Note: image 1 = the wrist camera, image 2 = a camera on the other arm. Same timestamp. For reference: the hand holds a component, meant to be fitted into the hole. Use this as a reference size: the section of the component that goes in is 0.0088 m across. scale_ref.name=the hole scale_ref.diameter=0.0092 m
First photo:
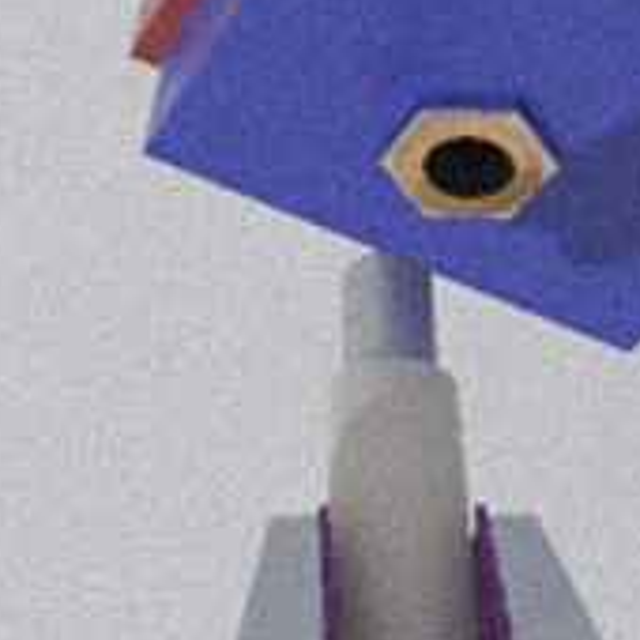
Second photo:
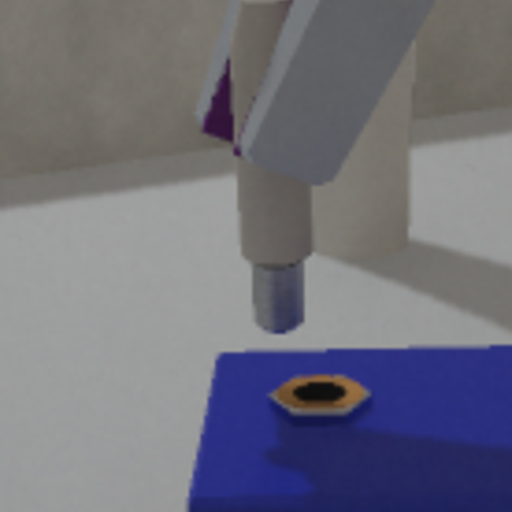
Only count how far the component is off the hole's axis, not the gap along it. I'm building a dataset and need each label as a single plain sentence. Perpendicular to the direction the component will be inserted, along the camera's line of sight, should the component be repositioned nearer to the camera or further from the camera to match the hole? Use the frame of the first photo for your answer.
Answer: It should be repositioned nearer to the camera.
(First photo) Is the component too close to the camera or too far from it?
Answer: Too far
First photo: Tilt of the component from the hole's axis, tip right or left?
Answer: left
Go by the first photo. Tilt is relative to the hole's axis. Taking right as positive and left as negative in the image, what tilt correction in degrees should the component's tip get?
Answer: 5.9°
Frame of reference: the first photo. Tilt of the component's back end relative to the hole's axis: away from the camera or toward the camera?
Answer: away
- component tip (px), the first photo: [385, 269]
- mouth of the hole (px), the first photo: [468, 168]
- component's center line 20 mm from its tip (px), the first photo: [395, 453]
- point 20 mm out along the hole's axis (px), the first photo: [463, 328]
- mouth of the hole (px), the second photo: [319, 392]
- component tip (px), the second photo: [279, 325]
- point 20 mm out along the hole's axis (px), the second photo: [317, 281]
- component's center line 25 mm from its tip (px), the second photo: [274, 188]
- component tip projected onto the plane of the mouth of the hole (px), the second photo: [281, 381]
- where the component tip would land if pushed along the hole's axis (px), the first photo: [392, 188]
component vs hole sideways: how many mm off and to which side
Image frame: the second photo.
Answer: 7 mm, left
